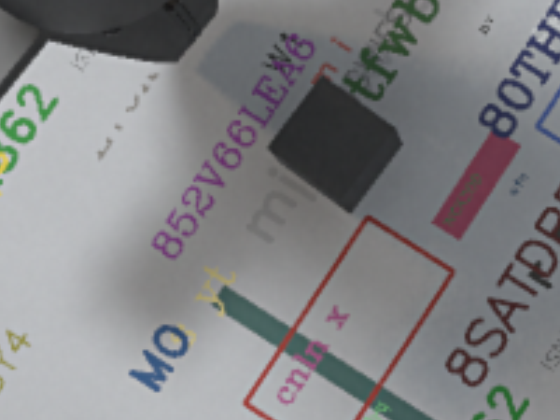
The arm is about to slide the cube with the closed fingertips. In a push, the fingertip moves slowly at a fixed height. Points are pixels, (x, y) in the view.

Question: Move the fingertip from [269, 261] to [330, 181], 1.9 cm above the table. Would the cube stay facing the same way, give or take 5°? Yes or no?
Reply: No

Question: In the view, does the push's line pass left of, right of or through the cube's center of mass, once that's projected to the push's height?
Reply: Right of it

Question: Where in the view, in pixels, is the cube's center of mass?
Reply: [336, 145]

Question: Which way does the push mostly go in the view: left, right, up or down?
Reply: up
